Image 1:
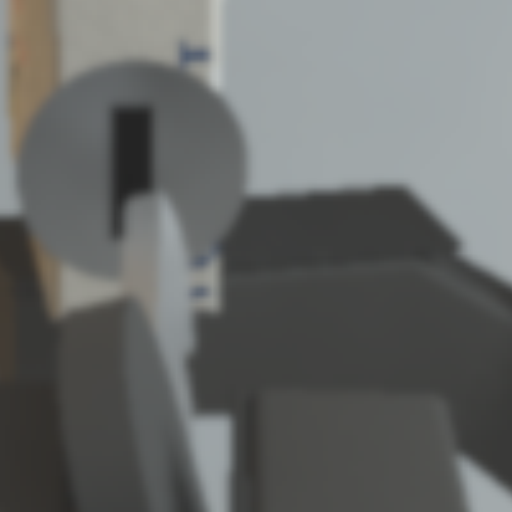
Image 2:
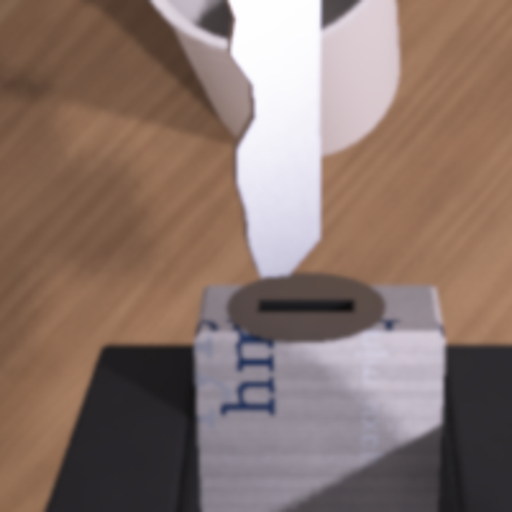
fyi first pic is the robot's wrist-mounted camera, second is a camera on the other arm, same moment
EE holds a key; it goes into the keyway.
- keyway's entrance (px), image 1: (132,172)
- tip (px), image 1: (163,239)
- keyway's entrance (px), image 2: (306,306)
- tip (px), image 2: (272,272)
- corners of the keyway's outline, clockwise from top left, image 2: (258,300), (354,300), (354,313), (257,313)
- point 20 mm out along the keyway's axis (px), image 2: (305,86)
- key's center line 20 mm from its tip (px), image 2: (268,37)
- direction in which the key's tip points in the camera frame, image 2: [0.00, 0.95, 0.30]
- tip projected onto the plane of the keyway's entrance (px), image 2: (272,313)
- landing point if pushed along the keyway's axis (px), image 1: (155,217)
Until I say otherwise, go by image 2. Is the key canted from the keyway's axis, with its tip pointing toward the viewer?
yes
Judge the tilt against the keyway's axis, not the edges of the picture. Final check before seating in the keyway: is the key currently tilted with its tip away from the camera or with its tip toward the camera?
It is tilted with its tip 8° toward the camera.
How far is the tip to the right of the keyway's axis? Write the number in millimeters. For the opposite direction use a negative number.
-2.9
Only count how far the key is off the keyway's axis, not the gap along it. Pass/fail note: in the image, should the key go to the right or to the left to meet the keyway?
To the right
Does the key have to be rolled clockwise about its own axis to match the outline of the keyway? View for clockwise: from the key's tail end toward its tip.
yes
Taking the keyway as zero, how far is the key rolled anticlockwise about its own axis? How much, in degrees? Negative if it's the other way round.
+16
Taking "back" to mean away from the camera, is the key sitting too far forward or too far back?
too far forward
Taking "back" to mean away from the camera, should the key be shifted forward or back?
back
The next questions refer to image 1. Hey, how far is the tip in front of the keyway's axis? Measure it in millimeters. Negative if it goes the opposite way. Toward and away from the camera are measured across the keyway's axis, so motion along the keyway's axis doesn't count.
-3.2
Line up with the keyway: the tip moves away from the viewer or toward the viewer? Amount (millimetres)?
toward, 3.2 mm
